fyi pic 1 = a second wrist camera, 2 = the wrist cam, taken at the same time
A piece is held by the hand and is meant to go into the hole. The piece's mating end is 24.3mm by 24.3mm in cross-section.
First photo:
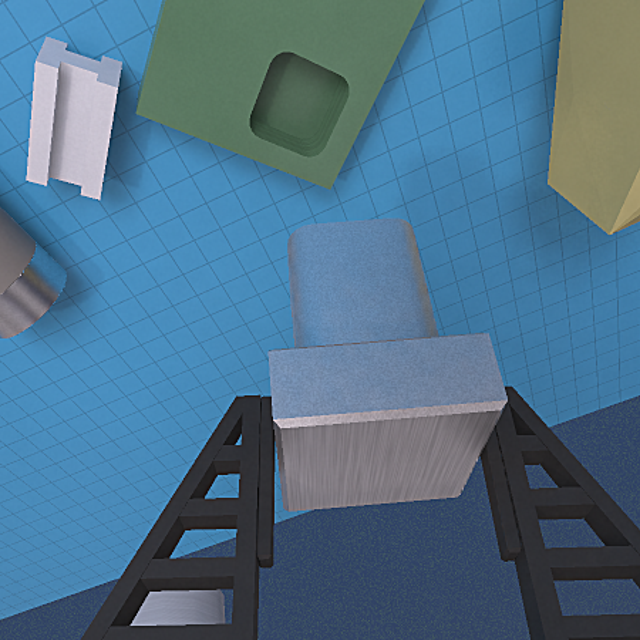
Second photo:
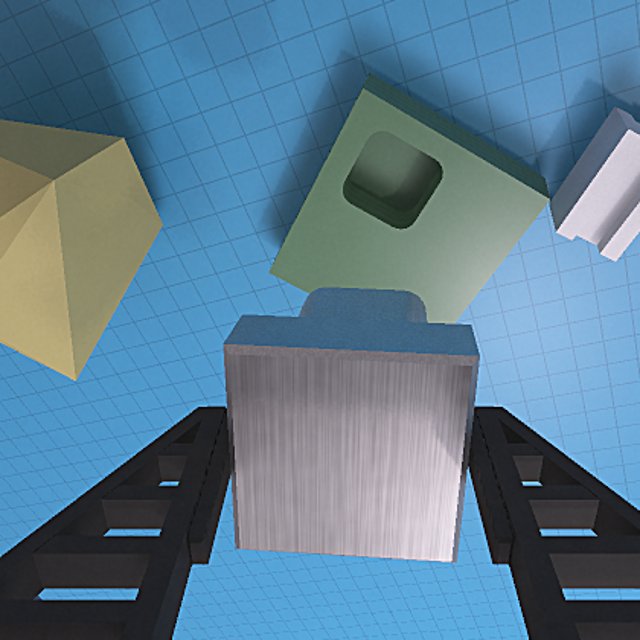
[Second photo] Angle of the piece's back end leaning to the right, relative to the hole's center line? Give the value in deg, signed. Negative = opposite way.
+1
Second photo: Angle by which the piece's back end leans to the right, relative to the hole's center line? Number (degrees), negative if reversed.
+1
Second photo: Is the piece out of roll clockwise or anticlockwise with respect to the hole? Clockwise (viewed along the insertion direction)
anticlockwise
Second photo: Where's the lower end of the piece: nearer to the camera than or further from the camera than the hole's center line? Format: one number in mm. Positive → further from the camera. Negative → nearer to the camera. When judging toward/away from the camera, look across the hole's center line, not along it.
+0.2
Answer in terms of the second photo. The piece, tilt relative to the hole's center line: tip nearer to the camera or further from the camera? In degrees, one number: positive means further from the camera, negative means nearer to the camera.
+14
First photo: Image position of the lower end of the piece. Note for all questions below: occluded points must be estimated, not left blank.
(348, 267)
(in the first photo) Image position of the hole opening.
(299, 107)
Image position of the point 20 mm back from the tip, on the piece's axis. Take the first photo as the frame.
(361, 348)
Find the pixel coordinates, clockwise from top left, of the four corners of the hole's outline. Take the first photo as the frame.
(277, 45), (355, 82), (318, 161), (244, 131)
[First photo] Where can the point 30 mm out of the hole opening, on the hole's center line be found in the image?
(314, 151)
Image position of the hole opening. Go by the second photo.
(391, 182)
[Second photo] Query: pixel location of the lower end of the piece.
(363, 346)
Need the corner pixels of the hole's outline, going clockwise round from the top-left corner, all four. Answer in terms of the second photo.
(375, 124), (449, 167), (406, 234), (336, 196)
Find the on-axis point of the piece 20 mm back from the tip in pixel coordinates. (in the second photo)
(357, 389)
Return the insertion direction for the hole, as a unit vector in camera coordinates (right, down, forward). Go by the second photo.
[0.13, -0.61, 0.78]
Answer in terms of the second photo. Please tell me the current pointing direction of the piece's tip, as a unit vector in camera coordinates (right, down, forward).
[0.07, -0.42, 0.91]
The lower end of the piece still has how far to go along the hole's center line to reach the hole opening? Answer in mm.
85.2 mm
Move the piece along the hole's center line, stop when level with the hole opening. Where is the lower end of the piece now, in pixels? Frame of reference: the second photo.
(396, 183)
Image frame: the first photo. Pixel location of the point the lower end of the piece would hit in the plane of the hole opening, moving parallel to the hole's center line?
(294, 106)
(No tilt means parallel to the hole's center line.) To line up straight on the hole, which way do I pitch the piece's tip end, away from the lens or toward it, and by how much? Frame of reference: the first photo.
Away from the lens, 12°
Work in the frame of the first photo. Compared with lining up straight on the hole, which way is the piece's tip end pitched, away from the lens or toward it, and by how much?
Toward the lens, 12°
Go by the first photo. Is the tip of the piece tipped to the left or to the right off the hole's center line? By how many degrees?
7° right
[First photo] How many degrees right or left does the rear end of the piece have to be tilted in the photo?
7° right.
